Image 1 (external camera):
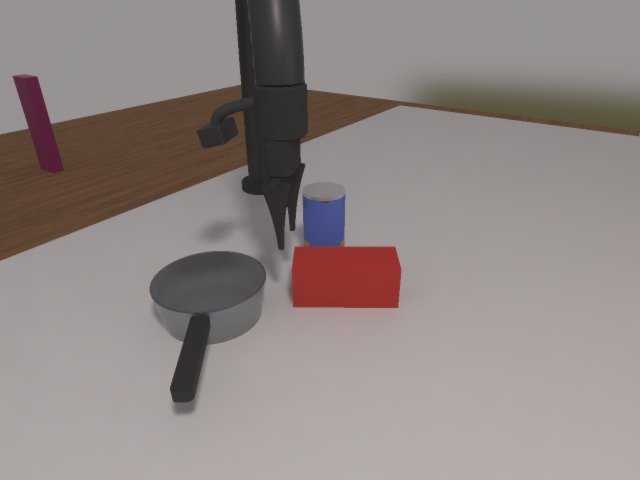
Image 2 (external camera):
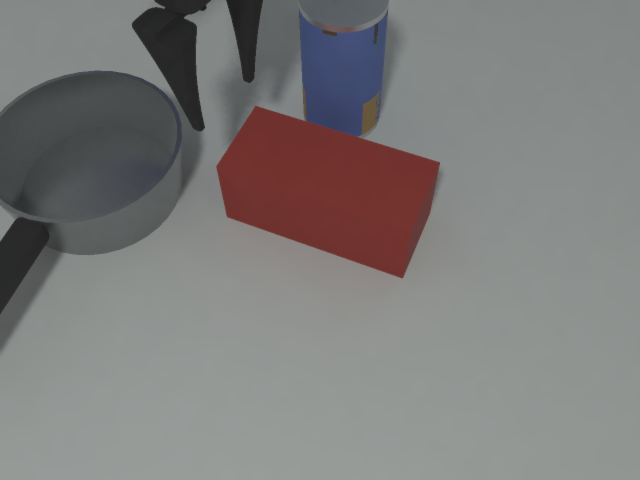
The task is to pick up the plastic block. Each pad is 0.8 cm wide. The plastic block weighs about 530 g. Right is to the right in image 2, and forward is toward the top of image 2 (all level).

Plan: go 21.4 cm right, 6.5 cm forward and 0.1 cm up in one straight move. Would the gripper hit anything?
Yes.
